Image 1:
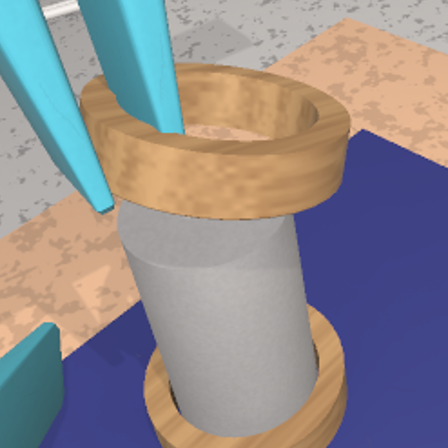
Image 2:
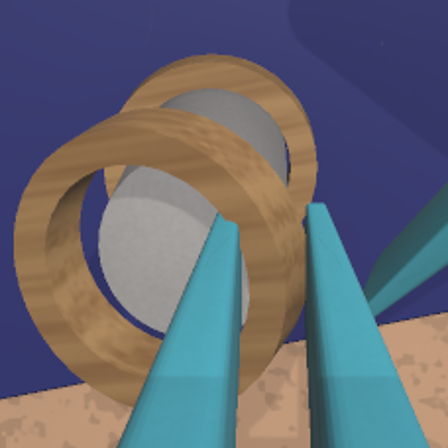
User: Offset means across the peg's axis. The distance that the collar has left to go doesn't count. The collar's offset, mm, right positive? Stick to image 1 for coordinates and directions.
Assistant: 3 mm

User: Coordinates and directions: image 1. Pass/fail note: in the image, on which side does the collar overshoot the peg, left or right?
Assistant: Right

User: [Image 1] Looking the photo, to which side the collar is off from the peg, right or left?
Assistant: Right

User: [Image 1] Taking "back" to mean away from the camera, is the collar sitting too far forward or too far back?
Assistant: too far forward

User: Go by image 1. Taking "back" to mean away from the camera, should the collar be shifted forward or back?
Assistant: back

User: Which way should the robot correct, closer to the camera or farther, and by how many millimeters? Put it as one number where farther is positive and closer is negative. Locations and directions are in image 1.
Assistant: +2 mm

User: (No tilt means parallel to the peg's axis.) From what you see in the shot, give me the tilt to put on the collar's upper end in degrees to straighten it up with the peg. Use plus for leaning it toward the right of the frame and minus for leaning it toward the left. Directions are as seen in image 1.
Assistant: -17°

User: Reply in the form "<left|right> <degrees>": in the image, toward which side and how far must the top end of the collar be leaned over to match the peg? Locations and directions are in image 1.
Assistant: left 17

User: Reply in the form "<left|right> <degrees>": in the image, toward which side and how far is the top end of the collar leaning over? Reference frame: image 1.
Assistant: right 17

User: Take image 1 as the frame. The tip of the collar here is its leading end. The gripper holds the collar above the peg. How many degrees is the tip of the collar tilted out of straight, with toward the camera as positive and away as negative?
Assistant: +14°

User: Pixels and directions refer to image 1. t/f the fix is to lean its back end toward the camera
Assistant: true
